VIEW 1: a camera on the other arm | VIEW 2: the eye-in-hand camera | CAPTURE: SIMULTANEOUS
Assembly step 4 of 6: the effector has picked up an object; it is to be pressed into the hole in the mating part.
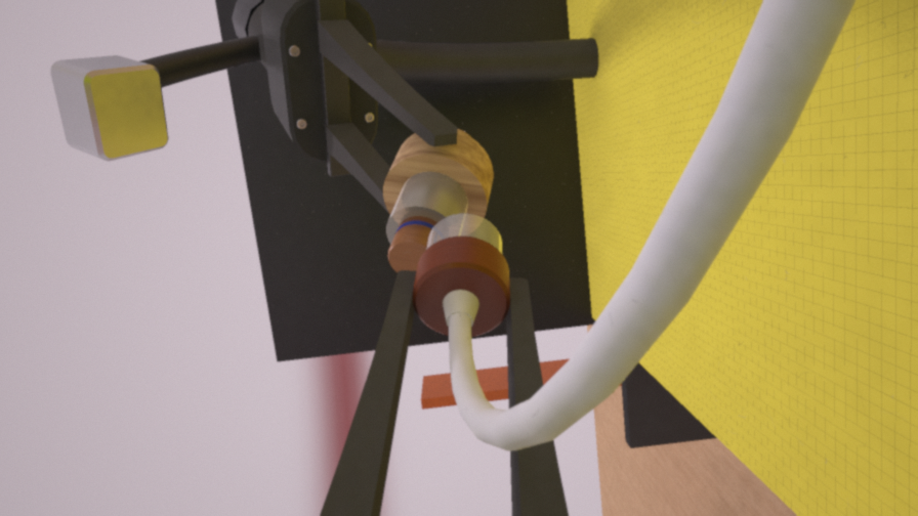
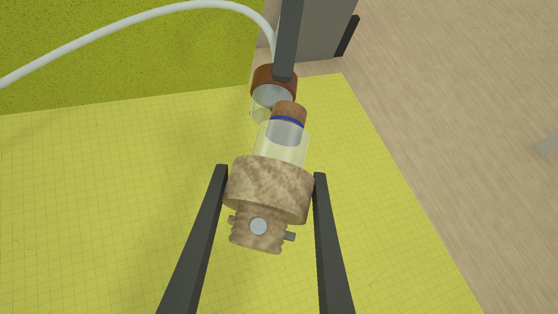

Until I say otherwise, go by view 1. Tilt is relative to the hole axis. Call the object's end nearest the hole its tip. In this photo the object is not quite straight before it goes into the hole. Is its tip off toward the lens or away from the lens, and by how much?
Away from the lens, 7°

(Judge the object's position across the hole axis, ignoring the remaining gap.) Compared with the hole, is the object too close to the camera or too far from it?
Too far

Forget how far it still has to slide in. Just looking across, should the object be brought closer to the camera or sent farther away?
closer

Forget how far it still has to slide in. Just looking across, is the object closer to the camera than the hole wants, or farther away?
farther away

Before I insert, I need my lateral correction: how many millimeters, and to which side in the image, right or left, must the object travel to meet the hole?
13.1 mm, right

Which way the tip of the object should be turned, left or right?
It should be turned to the right.

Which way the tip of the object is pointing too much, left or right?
It points too much to the left.

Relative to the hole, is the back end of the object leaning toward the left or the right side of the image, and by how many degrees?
Toward the right side, 6 degrees
